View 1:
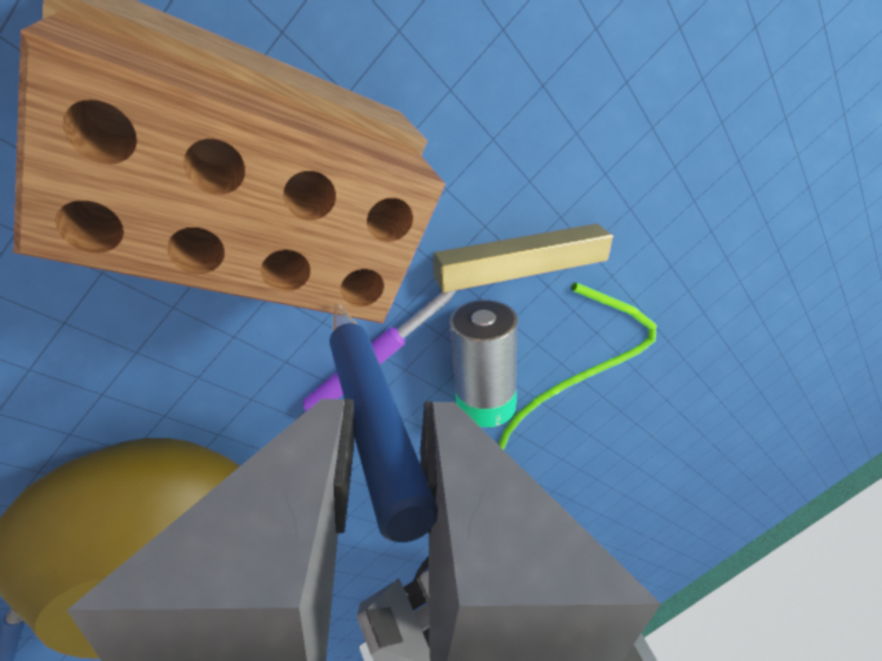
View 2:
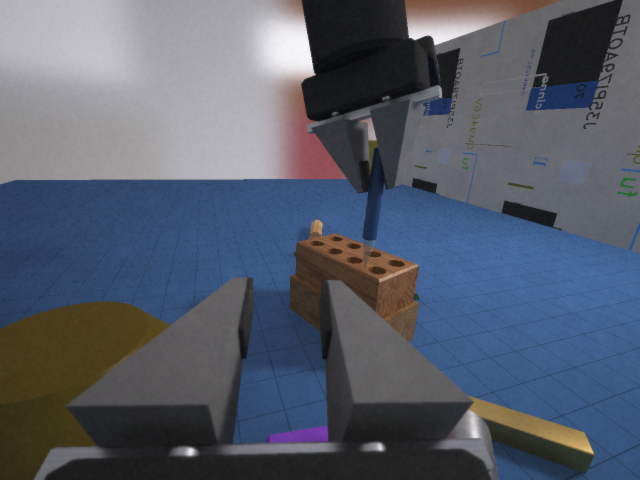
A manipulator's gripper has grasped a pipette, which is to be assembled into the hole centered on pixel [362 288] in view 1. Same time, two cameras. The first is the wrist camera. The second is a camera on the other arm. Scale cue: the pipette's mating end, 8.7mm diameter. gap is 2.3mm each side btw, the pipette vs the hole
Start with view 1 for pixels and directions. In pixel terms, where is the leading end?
[337, 305]
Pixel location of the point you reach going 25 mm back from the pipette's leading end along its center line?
[351, 347]
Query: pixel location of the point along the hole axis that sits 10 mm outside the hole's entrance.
[369, 306]
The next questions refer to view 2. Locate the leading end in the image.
[365, 266]
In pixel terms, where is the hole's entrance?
[377, 270]
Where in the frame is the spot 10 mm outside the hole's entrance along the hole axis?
[378, 257]
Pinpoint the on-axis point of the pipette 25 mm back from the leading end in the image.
[369, 232]
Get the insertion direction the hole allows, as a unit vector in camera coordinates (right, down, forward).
[-0.05, 0.94, 0.33]
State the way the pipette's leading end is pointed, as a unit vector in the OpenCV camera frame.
[-0.11, 0.97, 0.20]
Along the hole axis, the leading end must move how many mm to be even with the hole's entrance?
2 mm
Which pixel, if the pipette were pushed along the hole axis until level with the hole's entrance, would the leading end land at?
[364, 269]
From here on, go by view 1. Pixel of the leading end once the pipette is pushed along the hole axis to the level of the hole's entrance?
[335, 301]
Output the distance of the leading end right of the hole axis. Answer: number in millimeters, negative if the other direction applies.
-9
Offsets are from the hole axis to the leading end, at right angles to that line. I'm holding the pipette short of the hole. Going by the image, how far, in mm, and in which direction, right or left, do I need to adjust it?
9 mm, right
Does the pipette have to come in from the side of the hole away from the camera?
Yes
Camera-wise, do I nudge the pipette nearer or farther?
nearer
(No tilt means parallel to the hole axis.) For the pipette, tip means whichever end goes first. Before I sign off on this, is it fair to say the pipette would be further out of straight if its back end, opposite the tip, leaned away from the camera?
No
